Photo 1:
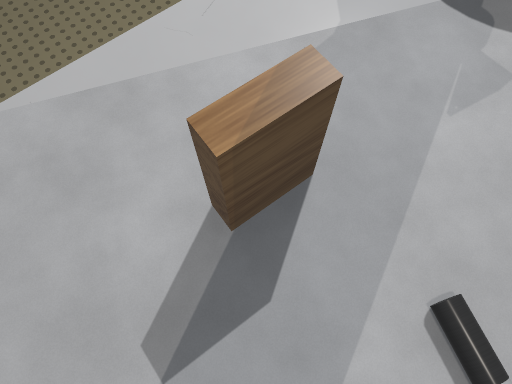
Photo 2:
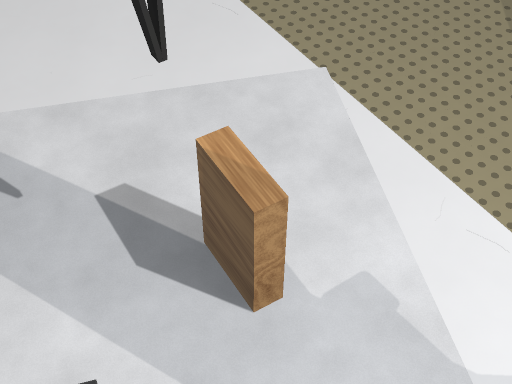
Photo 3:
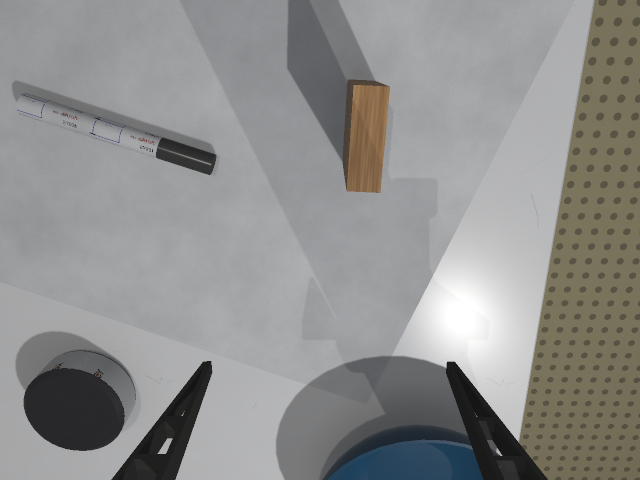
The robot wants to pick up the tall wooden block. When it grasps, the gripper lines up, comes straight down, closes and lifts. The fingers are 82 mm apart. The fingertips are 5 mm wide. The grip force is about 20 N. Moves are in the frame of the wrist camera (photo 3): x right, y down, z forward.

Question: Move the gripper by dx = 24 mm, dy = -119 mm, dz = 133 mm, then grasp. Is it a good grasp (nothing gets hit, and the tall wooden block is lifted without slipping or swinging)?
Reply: Yes.
